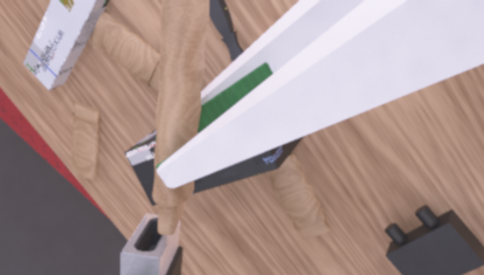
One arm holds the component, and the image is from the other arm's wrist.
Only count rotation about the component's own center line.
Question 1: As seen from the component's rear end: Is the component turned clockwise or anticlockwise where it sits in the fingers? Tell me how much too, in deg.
13 deg clockwise
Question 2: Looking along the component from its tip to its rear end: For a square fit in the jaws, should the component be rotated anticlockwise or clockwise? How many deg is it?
13 deg clockwise
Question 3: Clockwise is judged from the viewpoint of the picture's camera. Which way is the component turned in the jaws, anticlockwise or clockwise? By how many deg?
13 deg clockwise
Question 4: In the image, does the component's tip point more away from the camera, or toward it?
Away
